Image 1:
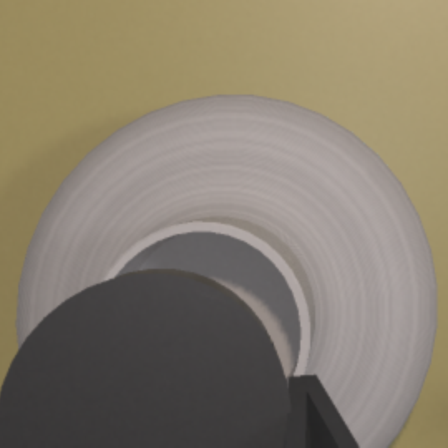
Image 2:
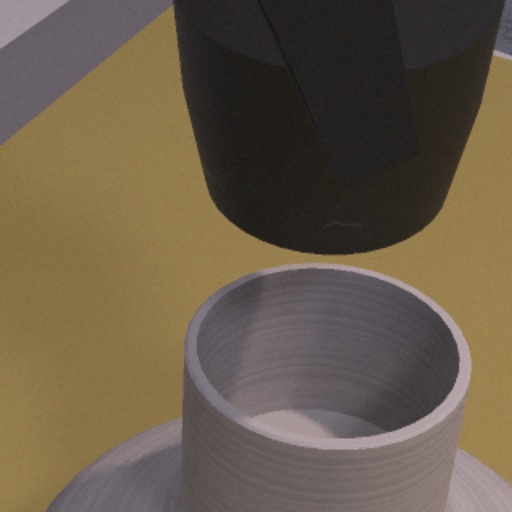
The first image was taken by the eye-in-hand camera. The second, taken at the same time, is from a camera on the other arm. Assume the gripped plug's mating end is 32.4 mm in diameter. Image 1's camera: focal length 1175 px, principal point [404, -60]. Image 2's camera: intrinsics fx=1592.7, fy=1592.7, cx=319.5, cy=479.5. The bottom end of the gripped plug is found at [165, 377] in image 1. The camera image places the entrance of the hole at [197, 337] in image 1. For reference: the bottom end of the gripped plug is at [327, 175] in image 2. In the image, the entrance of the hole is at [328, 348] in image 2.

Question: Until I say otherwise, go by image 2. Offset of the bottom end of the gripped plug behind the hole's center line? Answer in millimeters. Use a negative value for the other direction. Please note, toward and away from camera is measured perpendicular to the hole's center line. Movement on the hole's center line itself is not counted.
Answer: 0.4
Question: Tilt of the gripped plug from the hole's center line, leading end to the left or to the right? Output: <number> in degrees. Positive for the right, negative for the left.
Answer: 2
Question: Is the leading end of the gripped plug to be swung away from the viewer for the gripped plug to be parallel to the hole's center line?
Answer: no
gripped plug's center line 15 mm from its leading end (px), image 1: [153, 403]
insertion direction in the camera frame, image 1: [-0.04, 0.20, 0.98]
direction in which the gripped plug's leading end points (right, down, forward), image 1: [-0.10, 0.15, 0.98]
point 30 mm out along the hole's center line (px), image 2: [351, 141]
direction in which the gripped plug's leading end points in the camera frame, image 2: [-0.04, 0.67, 0.75]
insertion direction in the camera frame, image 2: [-0.08, 0.71, 0.70]
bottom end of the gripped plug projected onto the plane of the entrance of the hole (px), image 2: [310, 344]
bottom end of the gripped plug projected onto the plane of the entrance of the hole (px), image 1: [190, 351]
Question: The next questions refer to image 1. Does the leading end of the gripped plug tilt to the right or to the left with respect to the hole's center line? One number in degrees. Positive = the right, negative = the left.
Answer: -3
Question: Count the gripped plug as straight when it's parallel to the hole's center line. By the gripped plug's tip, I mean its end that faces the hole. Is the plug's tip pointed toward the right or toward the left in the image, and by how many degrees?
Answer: Toward the left, 3°
